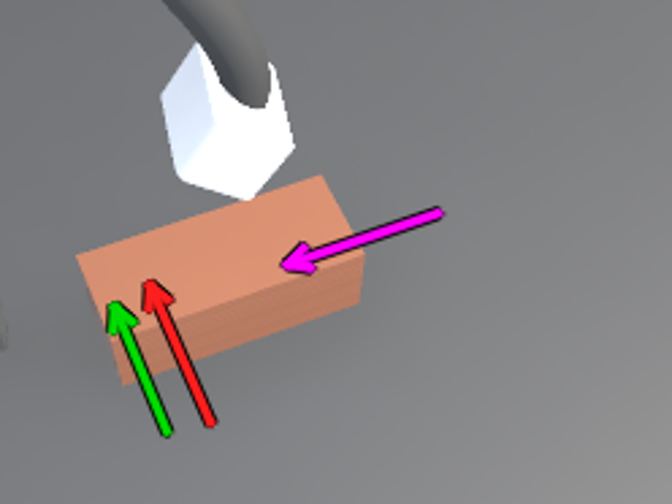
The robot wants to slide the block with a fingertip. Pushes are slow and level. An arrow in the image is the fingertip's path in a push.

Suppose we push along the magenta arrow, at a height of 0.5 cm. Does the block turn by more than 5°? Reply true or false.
false
